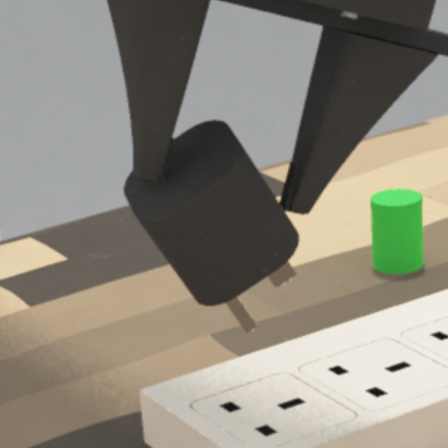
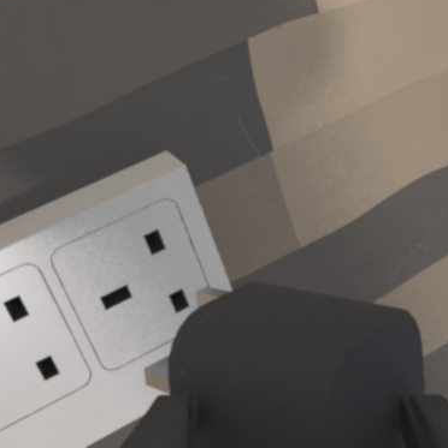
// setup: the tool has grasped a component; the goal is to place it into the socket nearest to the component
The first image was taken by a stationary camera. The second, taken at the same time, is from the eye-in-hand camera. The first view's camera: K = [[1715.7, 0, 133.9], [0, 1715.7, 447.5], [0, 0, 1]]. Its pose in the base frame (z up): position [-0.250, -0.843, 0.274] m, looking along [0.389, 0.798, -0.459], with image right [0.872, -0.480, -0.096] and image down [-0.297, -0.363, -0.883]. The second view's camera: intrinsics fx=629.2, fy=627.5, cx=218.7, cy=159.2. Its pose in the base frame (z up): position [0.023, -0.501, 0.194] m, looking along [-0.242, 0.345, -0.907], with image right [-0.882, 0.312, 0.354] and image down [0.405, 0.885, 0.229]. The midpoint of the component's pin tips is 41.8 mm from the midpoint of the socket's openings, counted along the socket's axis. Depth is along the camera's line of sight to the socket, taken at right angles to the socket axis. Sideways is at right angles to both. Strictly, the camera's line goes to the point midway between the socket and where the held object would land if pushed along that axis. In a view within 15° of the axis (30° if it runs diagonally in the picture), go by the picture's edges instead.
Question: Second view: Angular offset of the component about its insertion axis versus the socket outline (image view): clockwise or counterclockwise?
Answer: clockwise
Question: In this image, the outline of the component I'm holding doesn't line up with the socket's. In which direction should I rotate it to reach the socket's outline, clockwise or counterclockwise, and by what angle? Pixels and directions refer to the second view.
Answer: Counterclockwise, 18°.
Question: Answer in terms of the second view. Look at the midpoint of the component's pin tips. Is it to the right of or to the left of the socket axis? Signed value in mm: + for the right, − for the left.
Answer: -0.2
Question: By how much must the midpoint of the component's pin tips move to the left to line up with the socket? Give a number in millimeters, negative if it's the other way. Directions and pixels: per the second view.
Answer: -0.2
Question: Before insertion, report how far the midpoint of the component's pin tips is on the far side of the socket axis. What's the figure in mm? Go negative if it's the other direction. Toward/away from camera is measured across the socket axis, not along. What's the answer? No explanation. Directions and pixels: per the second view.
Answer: -0.2
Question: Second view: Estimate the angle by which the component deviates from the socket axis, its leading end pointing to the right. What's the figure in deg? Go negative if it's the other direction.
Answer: -29
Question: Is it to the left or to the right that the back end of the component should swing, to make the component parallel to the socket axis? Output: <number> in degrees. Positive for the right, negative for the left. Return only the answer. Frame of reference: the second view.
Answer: -29
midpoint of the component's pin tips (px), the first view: (265, 292)
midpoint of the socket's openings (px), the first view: (272, 410)
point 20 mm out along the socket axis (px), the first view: (268, 355)
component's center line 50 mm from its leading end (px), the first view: (188, 179)
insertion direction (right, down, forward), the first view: [0.10, 0.88, 0.46]
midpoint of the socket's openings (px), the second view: (139, 286)
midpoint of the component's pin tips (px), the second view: (178, 356)
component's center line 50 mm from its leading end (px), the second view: (362, 416)
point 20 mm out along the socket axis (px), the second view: (156, 315)
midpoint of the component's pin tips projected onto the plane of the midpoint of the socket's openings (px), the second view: (138, 286)
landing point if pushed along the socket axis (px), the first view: (273, 410)
